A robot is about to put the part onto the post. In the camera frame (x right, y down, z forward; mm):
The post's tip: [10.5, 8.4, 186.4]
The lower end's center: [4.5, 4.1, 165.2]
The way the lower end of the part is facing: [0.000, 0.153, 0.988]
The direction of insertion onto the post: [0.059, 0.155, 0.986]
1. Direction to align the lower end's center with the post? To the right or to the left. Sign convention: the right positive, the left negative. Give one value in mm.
+4.7
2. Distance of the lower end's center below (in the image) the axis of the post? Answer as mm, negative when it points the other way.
-0.9
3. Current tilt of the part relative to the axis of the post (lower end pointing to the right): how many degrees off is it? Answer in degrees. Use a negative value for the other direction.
-3.4
